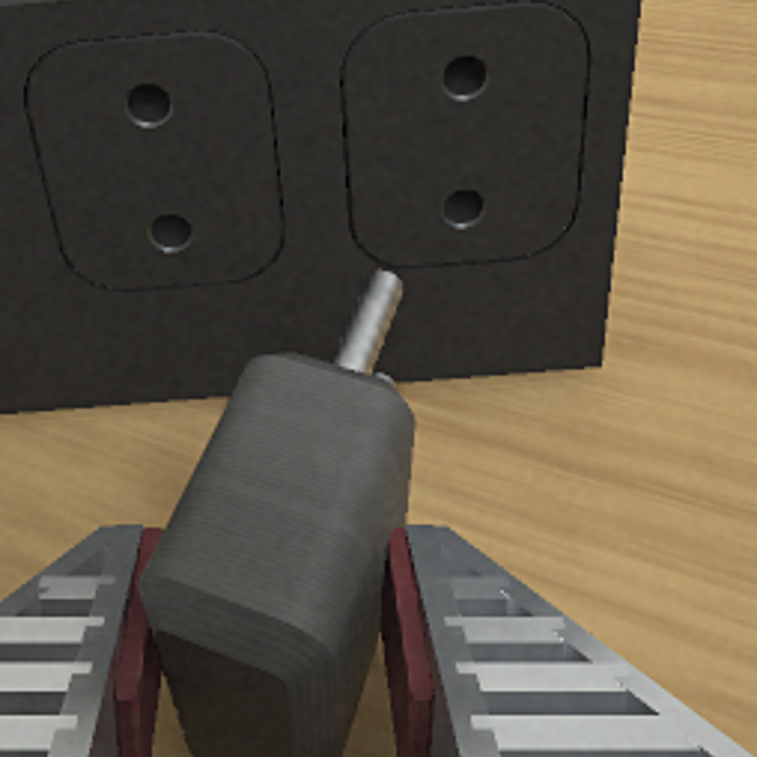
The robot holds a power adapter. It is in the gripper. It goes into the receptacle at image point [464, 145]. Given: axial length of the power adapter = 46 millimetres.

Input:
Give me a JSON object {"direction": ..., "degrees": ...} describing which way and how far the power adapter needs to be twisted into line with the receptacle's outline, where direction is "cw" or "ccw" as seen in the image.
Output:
{"direction": "ccw", "degrees": 5}
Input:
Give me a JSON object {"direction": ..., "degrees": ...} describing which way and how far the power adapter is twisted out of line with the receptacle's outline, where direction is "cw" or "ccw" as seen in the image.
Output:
{"direction": "cw", "degrees": 5}
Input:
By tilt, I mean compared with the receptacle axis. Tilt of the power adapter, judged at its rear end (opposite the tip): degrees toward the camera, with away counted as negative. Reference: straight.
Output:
-6°
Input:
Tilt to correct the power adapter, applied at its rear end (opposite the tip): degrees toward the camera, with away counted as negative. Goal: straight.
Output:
6°
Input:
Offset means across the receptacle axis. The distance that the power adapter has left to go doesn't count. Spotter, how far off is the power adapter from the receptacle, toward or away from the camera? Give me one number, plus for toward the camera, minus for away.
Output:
-12 mm
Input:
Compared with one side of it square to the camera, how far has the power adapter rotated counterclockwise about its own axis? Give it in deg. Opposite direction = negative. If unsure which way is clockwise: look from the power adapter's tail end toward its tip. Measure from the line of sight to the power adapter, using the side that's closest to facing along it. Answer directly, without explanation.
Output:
11
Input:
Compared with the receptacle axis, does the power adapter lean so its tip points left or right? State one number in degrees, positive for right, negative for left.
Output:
25
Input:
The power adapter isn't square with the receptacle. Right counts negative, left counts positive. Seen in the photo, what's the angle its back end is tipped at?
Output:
25°
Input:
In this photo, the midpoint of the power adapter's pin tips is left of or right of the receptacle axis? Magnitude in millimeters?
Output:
left, 15 mm
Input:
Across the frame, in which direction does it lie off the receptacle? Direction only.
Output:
left
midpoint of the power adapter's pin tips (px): (383, 333)
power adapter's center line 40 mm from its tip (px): (257, 655)
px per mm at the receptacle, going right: 8.1
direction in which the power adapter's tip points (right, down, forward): [0.37, -0.65, 0.67]
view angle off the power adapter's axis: 53 deg
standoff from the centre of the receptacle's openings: 17 mm
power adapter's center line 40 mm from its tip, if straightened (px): (435, 638)
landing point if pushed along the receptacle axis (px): (369, 250)
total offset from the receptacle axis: 19 mm
